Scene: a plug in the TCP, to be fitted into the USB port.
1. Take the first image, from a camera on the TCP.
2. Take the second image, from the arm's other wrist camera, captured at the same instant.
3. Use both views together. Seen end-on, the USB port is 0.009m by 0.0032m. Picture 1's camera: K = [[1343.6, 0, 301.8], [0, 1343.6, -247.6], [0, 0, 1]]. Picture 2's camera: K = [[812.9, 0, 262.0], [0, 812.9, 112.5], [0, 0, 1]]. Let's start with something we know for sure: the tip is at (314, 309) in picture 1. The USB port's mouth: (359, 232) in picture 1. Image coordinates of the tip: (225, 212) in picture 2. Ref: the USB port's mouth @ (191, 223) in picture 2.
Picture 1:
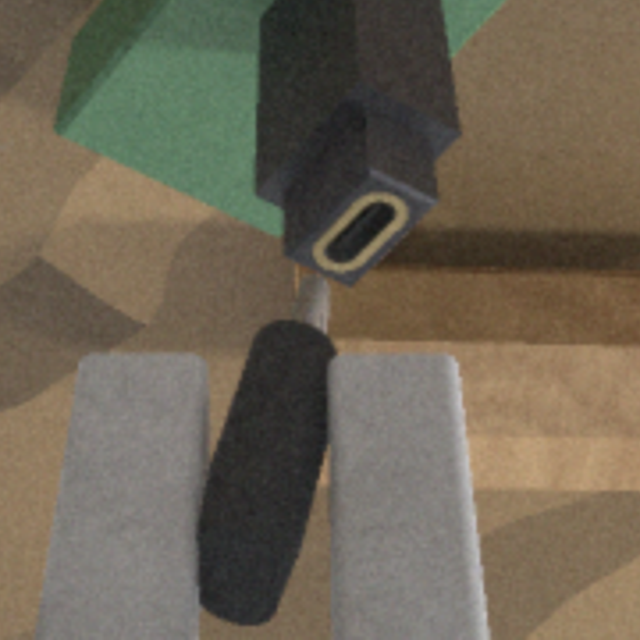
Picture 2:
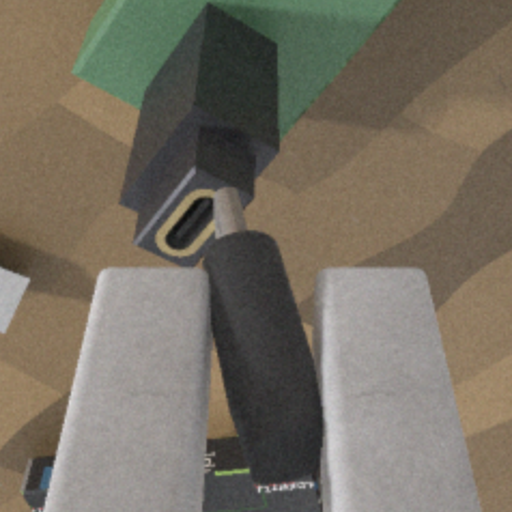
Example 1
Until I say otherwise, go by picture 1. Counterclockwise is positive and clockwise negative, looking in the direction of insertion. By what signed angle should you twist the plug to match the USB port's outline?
-34°
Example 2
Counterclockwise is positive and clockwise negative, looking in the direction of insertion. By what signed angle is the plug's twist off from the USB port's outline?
+34°
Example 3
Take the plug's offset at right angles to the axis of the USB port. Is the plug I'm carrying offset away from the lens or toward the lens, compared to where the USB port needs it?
It's offset away from the lens.
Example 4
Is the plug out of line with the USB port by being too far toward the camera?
No
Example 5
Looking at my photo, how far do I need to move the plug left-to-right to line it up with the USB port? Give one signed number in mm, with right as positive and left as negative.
+4 mm
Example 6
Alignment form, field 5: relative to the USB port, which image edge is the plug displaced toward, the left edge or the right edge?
Left edge
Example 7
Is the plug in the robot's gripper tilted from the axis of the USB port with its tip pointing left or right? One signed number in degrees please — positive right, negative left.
13
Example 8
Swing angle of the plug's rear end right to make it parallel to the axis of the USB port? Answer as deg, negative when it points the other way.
13
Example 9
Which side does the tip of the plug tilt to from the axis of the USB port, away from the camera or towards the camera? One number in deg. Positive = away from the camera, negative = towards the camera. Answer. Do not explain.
9
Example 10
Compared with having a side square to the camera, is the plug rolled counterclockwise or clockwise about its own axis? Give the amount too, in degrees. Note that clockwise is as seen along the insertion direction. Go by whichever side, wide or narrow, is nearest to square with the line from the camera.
Counterclockwise, 12 degrees
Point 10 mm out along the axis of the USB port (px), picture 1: (365, 329)
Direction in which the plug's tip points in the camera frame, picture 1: [0.22, -0.35, 0.91]
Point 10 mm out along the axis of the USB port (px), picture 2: (184, 290)
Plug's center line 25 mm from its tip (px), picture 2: (285, 442)
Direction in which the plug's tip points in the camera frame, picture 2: [-0.22, -0.65, 0.72]
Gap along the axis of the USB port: 4 mm
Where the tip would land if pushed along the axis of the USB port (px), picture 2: (227, 188)
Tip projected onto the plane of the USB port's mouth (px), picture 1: (314, 272)
